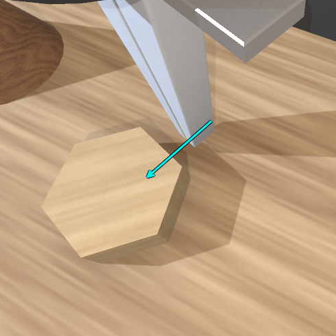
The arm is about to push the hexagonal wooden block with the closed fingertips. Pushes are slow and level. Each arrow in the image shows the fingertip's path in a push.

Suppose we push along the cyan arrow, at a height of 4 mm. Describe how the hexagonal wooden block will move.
It slides along with almost no turn.
